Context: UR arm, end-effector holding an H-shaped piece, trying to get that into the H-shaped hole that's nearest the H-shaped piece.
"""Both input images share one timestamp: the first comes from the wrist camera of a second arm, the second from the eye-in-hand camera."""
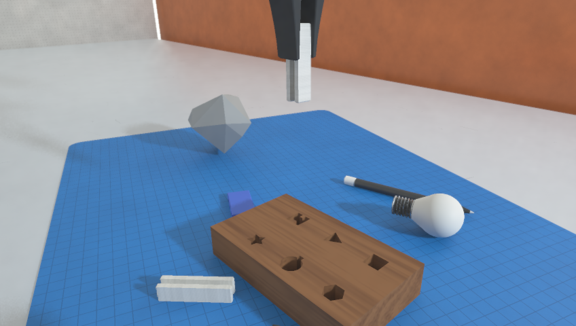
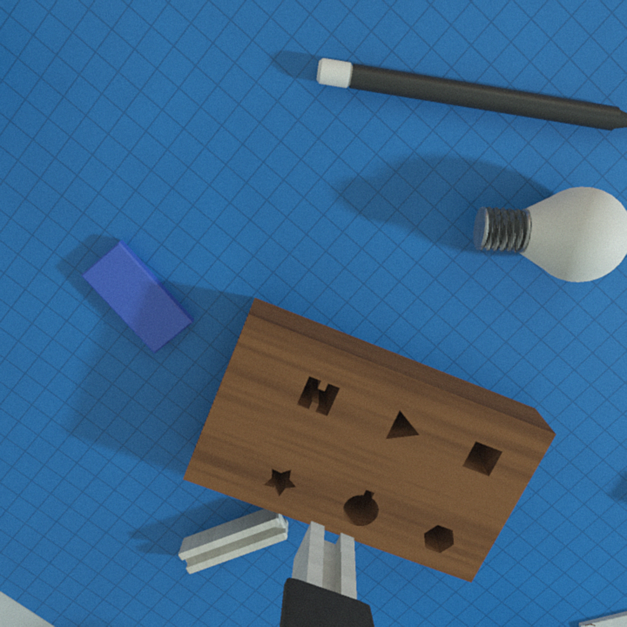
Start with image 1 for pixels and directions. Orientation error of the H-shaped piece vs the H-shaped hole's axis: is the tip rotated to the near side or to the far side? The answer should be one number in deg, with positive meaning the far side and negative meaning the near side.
-4

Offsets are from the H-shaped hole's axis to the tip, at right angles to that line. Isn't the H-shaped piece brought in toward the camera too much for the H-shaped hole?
Yes

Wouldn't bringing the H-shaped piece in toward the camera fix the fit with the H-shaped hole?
No

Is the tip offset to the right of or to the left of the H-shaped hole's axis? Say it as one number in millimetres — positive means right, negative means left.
0
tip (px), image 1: [298, 101]
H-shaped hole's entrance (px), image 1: [298, 218]
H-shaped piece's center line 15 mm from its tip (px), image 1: [298, 73]
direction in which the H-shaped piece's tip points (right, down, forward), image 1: [0.02, 0.94, 0.33]
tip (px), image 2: [323, 546]
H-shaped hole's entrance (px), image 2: [318, 396]
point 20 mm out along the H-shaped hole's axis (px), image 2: [318, 423]
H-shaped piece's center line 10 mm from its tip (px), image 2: [322, 576]
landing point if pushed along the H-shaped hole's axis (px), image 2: [320, 397]
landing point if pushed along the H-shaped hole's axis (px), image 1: [298, 219]

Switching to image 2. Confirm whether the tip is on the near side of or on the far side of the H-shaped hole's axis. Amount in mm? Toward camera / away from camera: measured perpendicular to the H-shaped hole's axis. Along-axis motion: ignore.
0 mm
